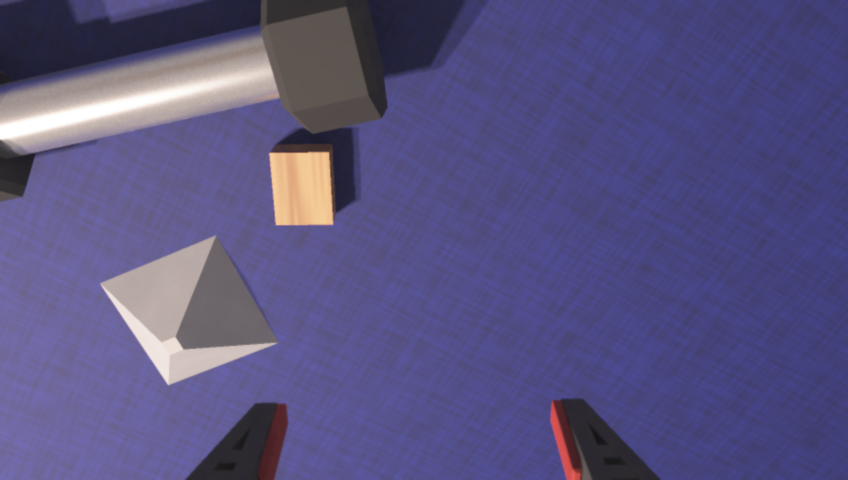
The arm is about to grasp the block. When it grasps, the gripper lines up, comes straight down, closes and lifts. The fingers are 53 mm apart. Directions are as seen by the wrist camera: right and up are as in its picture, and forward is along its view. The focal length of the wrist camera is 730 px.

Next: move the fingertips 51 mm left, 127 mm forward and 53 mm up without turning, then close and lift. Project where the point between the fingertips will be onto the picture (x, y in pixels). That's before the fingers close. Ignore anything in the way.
(285, 190)

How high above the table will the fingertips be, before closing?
8 mm

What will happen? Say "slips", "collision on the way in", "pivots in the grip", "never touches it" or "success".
success

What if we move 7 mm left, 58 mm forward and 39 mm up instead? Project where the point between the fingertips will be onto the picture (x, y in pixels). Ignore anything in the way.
(396, 225)

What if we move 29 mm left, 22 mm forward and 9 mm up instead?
(295, 348)

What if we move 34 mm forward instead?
(420, 379)

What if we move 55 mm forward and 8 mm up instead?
(420, 335)
